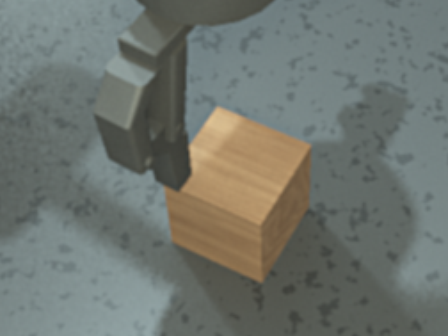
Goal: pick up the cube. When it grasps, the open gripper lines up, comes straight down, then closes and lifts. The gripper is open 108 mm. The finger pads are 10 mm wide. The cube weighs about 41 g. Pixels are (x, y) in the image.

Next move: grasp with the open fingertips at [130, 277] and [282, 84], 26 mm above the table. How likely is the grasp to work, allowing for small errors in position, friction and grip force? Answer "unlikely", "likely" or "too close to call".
likely
